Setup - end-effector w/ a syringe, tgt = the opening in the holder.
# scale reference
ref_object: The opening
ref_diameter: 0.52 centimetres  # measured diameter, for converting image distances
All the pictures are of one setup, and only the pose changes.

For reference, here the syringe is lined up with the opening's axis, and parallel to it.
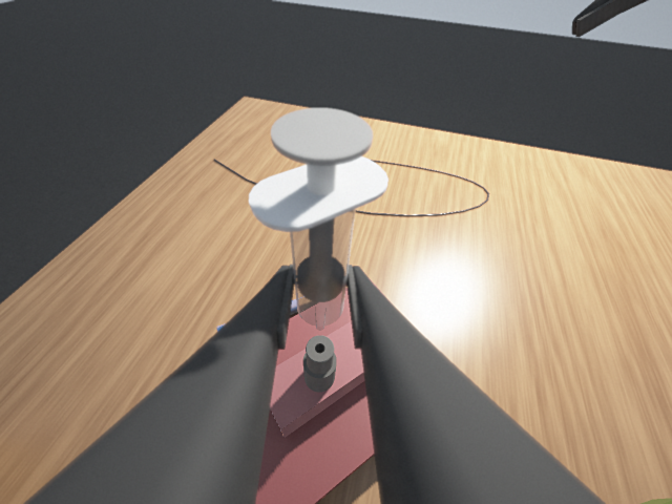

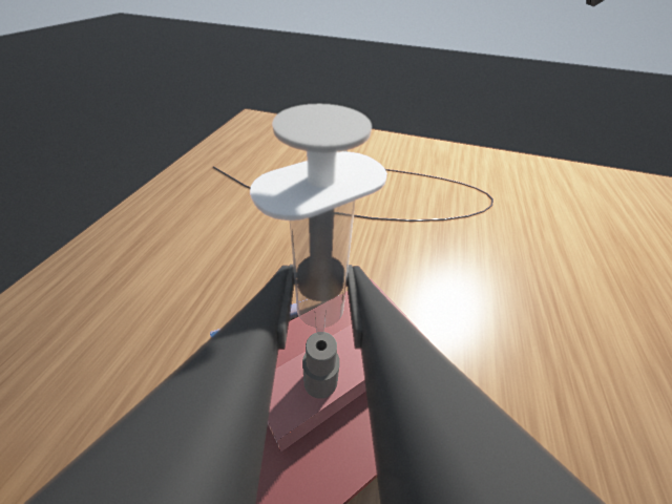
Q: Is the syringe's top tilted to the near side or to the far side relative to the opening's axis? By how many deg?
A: 0°

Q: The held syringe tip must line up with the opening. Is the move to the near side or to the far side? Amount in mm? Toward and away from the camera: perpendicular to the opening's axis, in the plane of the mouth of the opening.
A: near side, 2.8 mm

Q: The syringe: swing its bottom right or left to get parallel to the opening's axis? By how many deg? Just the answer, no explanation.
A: 0°

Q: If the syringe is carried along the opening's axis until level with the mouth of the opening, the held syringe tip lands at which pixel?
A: (320, 339)

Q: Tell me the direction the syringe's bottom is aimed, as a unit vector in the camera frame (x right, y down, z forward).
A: [-0.04, 0.70, 0.71]

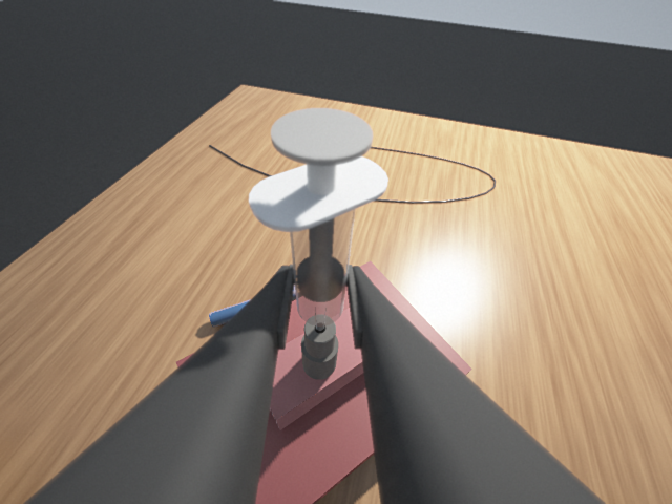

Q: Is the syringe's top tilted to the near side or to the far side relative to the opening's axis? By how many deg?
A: 0°

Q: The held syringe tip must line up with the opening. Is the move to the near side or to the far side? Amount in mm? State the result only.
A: 0.0 mm

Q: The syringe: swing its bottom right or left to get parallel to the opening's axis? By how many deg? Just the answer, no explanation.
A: 0°

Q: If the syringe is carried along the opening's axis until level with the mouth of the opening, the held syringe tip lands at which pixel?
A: (320, 328)

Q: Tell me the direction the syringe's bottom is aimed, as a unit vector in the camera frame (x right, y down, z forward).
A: [-0.04, 0.65, 0.75]

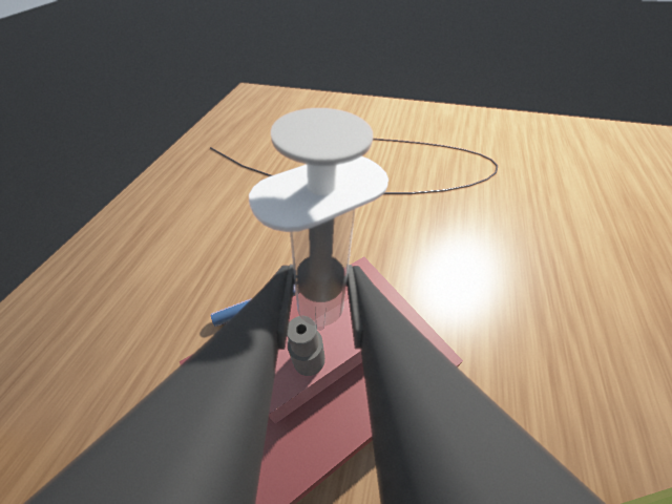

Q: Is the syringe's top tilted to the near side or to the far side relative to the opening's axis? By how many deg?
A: far side, 1°

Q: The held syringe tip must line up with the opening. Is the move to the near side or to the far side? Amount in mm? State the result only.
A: far side, 4.8 mm

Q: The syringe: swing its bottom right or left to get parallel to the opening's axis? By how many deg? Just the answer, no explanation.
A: right, 4°

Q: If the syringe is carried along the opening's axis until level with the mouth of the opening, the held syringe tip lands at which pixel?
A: (321, 334)

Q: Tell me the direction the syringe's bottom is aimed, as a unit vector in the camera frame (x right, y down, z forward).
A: [-0.04, 0.65, 0.75]

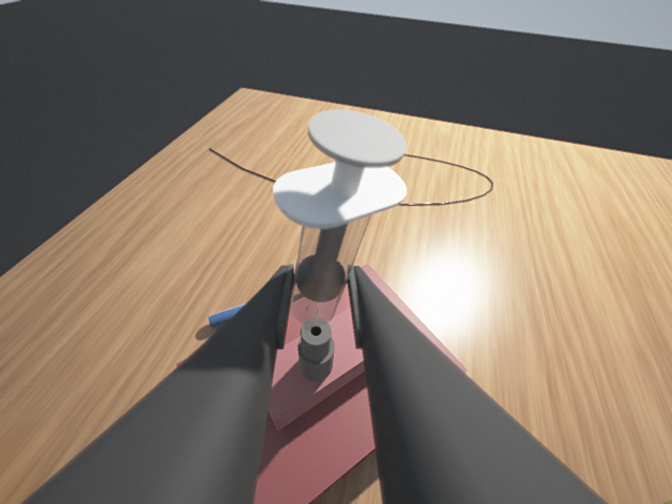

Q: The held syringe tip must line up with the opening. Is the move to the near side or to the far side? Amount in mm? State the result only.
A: far side, 0.6 mm

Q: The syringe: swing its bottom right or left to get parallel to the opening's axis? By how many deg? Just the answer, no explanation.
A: right, 9°

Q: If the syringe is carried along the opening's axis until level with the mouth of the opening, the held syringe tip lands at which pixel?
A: (308, 332)

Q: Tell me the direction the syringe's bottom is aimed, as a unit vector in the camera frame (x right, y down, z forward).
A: [-0.19, 0.65, 0.73]

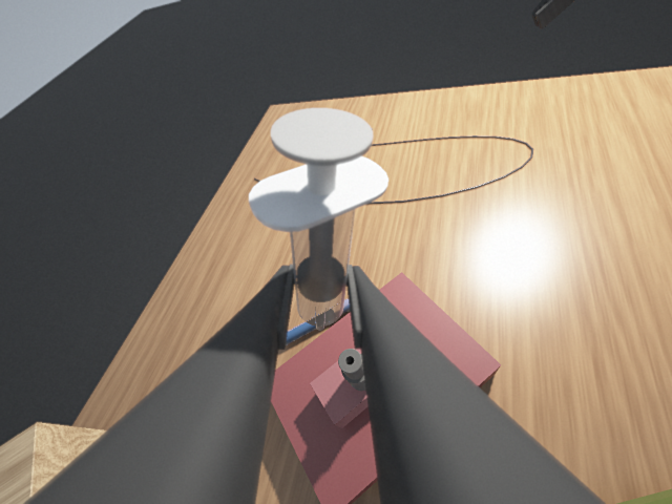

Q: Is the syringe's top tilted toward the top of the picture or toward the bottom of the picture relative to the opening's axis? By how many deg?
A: up, 6°

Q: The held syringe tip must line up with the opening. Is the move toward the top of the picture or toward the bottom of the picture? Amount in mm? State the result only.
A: up, 0.4 mm

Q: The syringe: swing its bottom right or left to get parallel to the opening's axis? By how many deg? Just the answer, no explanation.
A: right, 17°

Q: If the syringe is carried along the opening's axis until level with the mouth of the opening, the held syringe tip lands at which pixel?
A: (347, 361)

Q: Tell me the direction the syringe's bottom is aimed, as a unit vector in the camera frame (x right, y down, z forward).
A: [-0.04, 0.65, 0.75]

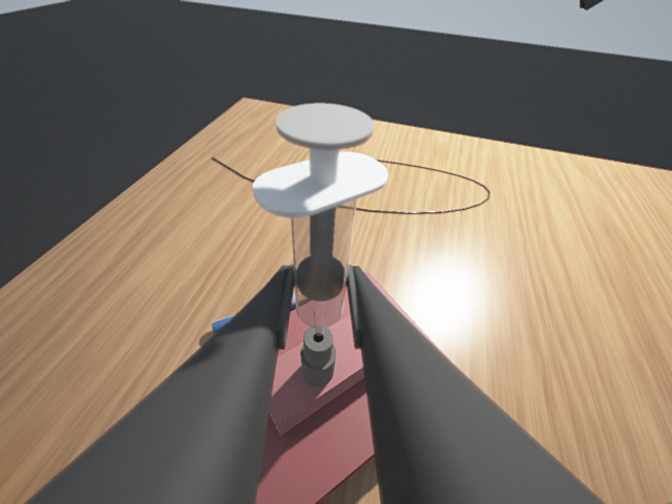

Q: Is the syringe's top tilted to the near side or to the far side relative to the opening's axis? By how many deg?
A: far side, 3°

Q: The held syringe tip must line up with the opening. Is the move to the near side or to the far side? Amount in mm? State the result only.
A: far side, 3.5 mm

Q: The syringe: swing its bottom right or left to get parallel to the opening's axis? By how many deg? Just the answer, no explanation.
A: 0°

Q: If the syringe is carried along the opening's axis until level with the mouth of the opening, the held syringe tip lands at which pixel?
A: (318, 344)

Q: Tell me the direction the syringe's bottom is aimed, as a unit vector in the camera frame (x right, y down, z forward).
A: [-0.05, 0.71, 0.70]

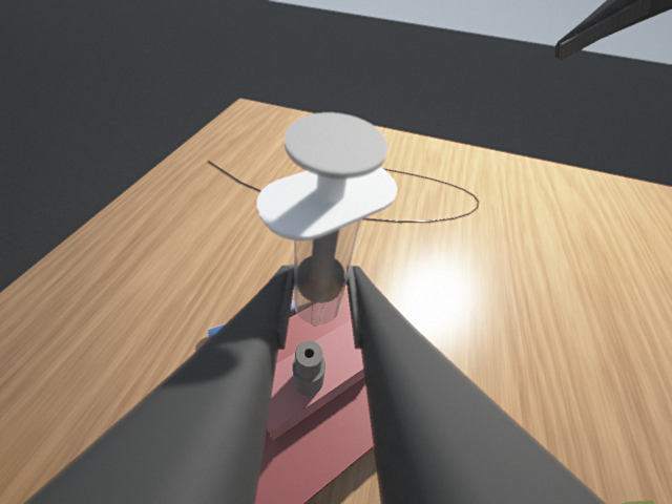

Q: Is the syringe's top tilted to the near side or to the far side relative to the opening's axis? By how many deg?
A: near side, 3°

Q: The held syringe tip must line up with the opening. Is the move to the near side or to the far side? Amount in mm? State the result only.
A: near side, 2.2 mm

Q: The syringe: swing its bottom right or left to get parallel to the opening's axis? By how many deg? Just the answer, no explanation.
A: right, 2°

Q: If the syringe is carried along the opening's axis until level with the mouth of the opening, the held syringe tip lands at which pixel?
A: (314, 349)

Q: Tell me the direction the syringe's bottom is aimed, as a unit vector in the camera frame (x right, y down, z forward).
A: [-0.10, 0.61, 0.78]
